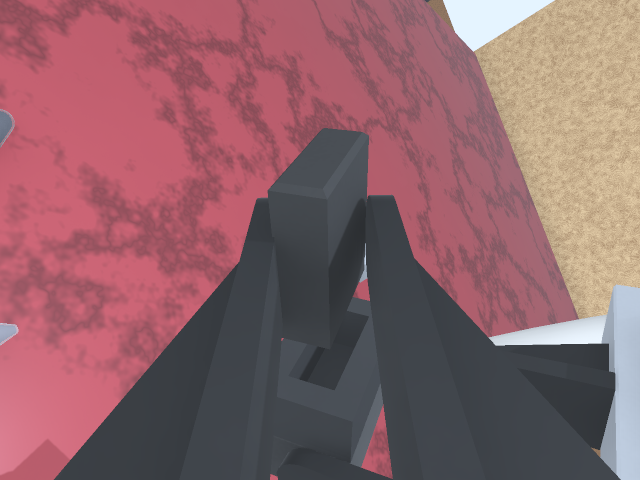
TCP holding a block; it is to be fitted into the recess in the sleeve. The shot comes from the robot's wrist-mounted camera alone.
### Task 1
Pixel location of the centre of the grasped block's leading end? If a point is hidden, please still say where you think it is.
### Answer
(326, 304)
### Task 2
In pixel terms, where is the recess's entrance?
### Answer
(331, 344)
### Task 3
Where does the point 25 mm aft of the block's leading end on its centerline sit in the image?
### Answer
(323, 163)
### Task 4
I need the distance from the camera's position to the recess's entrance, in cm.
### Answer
9.3 cm
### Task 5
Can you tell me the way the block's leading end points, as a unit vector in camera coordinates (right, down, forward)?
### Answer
[0.03, 0.82, 0.57]
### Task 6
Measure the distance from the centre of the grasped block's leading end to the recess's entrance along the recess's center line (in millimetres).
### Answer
15.4 mm
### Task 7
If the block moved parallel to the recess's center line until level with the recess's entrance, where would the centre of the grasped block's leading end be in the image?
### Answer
(326, 371)
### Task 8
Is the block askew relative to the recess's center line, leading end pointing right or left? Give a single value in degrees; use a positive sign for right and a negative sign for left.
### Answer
+1
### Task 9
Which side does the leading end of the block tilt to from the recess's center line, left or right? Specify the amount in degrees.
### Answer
Right, 1°
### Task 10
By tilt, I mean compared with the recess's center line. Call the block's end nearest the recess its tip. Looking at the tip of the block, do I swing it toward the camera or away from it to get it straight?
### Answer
Toward
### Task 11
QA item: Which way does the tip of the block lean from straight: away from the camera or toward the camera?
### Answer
The tip leans 3° away from the camera.
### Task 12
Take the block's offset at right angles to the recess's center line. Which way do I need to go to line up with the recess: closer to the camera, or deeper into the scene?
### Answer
Deeper into the scene.
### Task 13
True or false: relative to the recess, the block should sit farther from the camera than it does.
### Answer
True
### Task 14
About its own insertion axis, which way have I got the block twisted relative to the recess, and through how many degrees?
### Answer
Counterclockwise, through 3 degrees.
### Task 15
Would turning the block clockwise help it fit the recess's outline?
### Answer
Yes.
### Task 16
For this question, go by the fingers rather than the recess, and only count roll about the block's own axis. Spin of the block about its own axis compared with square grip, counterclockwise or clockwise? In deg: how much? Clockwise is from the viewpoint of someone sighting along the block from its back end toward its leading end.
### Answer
Clockwise, 19°
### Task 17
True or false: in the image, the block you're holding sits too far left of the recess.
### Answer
True
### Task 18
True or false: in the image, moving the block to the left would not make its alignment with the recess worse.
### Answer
False
